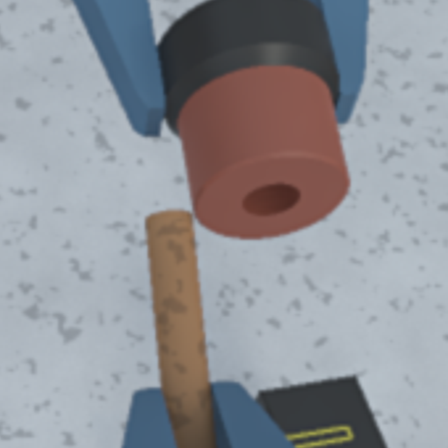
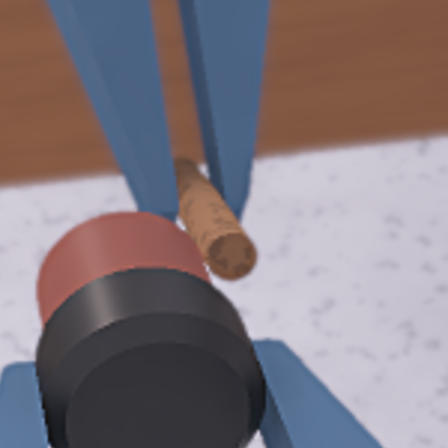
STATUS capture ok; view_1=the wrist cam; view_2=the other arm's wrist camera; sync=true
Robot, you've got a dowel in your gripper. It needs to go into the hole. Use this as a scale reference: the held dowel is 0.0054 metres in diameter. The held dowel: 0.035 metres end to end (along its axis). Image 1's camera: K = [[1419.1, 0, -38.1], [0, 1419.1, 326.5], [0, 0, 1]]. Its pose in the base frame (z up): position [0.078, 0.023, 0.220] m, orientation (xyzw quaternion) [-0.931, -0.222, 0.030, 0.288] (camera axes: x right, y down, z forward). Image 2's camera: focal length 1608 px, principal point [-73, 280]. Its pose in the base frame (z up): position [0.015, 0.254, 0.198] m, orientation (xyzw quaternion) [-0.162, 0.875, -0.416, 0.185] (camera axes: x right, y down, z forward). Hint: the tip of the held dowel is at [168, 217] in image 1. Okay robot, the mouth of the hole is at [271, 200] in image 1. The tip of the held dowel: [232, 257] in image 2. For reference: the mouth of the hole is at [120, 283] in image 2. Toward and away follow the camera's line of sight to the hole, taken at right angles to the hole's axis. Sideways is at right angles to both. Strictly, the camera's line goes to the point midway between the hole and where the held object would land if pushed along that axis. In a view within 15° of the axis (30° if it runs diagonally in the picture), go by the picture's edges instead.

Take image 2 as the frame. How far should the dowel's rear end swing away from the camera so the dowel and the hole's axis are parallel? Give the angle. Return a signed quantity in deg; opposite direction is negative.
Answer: -14
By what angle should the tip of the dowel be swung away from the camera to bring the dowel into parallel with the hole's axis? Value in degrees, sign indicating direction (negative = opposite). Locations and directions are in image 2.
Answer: 14
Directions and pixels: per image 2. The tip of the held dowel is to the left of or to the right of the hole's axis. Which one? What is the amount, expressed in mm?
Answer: Right, 12 mm
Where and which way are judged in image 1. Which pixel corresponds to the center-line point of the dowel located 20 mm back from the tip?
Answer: [185, 390]
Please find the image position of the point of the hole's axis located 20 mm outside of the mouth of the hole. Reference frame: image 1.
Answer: [302, 356]
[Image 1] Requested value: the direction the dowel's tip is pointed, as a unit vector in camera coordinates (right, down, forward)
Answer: [-0.06, -0.97, 0.25]
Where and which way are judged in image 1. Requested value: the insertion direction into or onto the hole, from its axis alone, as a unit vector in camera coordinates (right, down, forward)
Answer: [-0.07, -0.88, 0.47]
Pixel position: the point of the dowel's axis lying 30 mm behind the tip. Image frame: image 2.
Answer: [187, 187]
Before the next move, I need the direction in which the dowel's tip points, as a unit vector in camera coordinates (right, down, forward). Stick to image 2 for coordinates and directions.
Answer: [0.00, 0.30, -0.95]
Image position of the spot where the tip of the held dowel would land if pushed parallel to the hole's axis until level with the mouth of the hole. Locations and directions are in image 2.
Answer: [236, 266]
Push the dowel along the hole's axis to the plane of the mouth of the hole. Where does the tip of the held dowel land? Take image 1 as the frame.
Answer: [166, 203]
